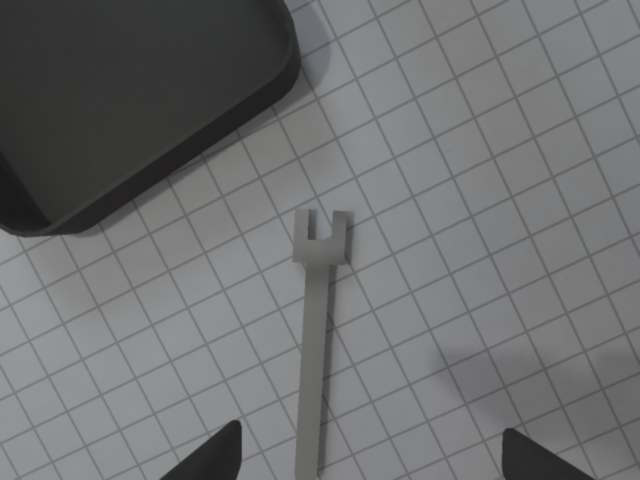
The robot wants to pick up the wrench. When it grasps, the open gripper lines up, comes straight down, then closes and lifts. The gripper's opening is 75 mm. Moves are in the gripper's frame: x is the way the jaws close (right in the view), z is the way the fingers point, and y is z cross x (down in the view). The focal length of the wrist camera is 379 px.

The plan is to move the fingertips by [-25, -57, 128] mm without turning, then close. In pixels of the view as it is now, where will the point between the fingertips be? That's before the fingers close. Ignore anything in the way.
[312, 231]

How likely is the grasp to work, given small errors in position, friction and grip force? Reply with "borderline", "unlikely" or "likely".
likely
